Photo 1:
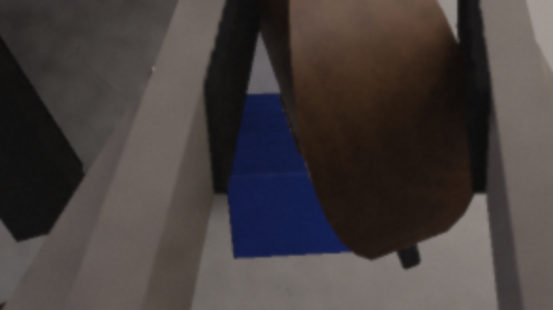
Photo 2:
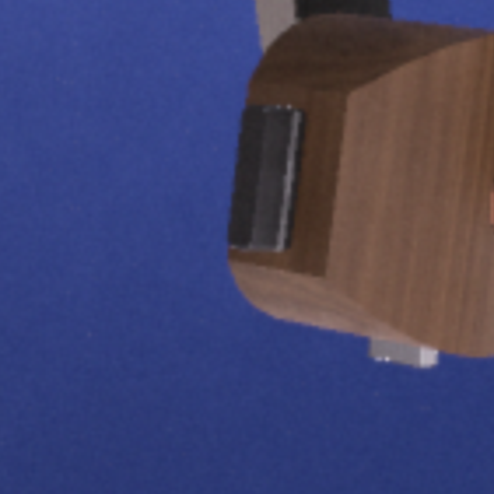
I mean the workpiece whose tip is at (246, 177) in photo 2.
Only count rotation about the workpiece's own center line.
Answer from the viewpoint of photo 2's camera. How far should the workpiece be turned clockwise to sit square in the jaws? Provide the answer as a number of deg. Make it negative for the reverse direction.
-17.8
